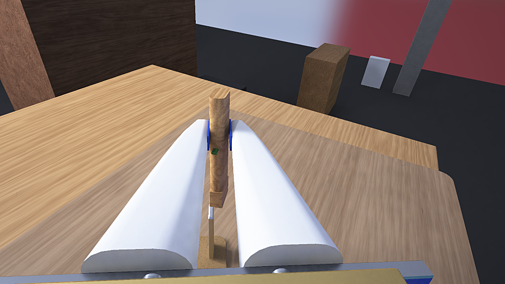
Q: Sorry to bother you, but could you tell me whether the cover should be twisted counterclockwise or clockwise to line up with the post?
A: Counterclockwise
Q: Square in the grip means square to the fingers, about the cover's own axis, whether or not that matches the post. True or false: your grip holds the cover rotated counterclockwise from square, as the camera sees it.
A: False
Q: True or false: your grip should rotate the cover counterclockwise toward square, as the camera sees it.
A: True
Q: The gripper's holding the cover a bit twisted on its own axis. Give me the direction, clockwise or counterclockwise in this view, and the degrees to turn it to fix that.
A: Counterclockwise, 13°
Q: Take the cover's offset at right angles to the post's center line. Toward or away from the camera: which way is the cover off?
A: Away from the camera
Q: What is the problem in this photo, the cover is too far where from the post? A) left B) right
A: B
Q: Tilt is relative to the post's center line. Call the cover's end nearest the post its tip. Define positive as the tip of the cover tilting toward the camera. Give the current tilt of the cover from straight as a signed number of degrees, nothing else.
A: 5
